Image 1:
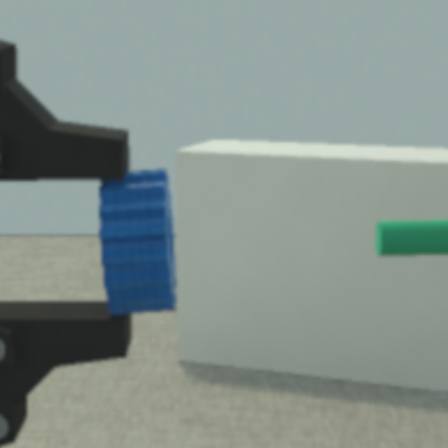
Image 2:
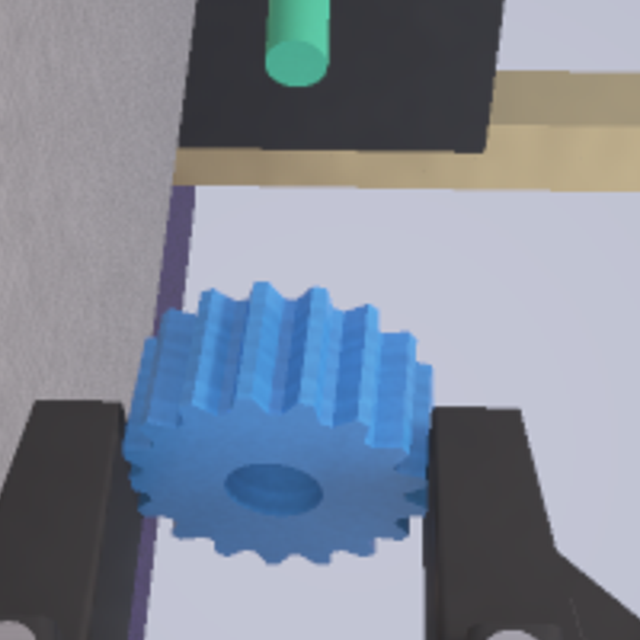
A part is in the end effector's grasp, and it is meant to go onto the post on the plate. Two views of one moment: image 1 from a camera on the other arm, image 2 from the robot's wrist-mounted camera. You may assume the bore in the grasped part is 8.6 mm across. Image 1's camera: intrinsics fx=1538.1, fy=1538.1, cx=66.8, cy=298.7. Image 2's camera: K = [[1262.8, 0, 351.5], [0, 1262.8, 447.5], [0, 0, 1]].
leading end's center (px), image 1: [170, 240]
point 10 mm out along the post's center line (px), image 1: [324, 239]

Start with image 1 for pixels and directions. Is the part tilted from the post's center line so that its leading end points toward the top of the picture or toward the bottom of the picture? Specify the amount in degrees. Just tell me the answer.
up, 2.6°
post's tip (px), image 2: [296, 64]
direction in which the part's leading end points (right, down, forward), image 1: [0.99, -0.06, -0.13]
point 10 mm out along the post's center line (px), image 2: [292, 135]
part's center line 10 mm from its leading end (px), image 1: [117, 243]

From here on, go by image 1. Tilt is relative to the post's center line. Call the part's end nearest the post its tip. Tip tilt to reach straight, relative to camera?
6.0° away from the camera.

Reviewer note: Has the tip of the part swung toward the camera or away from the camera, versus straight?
The tip has swung 6.0° toward the camera.
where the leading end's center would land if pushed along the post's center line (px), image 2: [302, 67]
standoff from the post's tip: 3.89 cm
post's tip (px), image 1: [378, 238]
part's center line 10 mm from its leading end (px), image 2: [276, 470]
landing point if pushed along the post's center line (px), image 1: [378, 235]
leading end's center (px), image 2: [288, 379]
